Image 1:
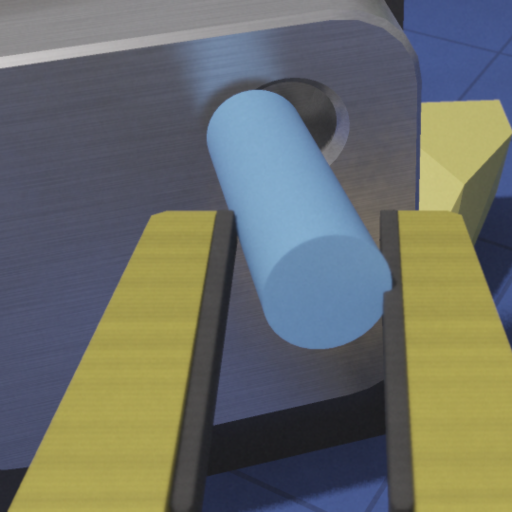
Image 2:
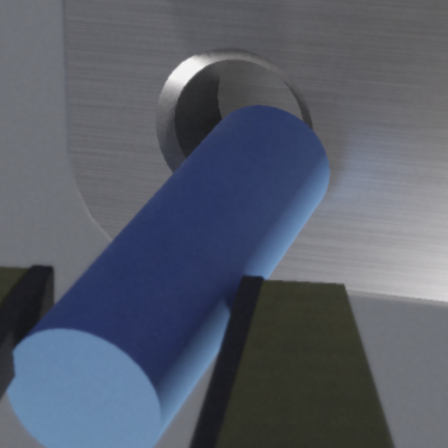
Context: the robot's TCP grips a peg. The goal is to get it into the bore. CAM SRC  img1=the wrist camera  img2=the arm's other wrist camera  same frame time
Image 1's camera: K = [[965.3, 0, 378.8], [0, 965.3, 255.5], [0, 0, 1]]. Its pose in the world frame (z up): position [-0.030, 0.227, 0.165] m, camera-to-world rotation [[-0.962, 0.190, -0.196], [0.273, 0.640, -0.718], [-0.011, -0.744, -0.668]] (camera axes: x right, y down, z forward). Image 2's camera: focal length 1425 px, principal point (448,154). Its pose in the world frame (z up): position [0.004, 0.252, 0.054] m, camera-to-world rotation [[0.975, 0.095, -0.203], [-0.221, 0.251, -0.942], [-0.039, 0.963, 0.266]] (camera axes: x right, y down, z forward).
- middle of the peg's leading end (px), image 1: (255,136)
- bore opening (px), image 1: (288,133)
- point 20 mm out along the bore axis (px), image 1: (323,225)
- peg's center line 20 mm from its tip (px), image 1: (286,202)
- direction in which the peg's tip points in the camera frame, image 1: [-0.28, -0.48, 0.83]
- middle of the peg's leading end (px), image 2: (268,163)
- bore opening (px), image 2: (233,130)
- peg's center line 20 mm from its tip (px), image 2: (189,265)
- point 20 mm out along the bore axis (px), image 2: (151,183)
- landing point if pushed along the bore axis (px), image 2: (278,156)
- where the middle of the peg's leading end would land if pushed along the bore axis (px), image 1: (251,124)
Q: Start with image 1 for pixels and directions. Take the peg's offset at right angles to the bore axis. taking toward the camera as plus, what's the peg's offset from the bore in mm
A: +3.1 mm
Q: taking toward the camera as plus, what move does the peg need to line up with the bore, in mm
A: -3.1 mm
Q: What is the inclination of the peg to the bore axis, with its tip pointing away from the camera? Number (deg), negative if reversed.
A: 11
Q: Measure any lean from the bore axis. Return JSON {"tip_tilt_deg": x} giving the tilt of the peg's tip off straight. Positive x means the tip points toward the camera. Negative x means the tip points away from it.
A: {"tip_tilt_deg": -11}
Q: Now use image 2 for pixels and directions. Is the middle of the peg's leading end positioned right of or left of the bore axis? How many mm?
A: 4.7 mm right
